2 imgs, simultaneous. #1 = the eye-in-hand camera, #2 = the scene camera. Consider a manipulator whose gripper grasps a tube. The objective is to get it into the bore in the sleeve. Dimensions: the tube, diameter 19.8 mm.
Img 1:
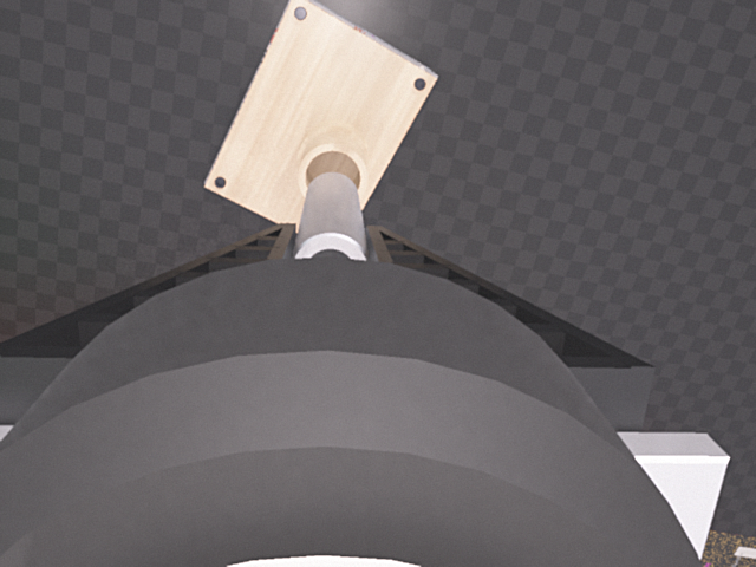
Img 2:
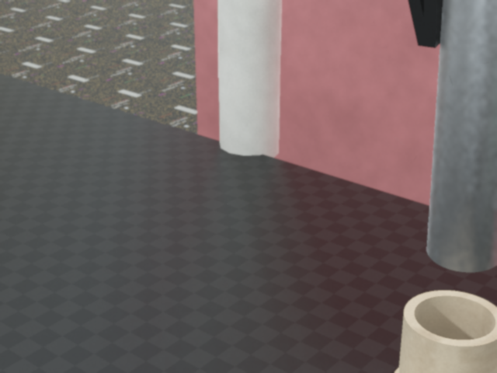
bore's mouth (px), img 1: (333, 178)
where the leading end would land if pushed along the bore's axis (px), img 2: (457, 312)
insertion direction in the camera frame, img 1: [-0.05, -0.41, 0.91]
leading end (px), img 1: (332, 198)
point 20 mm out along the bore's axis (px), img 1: (332, 192)
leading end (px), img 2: (464, 251)
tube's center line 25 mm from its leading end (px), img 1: (331, 214)
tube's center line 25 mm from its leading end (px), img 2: (471, 168)
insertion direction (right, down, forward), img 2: [0.00, 0.91, 0.42]
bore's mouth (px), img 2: (454, 316)

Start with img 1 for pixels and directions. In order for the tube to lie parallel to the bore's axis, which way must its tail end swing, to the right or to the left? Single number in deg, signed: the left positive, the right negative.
0

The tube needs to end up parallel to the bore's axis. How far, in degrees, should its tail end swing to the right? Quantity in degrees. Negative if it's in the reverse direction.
0
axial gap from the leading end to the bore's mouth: 19.3 mm

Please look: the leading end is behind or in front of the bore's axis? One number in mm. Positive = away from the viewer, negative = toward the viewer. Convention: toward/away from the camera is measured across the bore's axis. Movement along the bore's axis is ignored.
2.6

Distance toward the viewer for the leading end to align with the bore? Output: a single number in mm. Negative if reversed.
2.6
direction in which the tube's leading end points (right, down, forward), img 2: [0.05, 0.88, 0.48]
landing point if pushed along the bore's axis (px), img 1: (333, 185)

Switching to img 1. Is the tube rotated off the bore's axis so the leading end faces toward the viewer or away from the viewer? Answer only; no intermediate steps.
away

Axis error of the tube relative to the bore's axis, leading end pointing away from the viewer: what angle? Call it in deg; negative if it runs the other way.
4
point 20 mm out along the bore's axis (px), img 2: (461, 253)
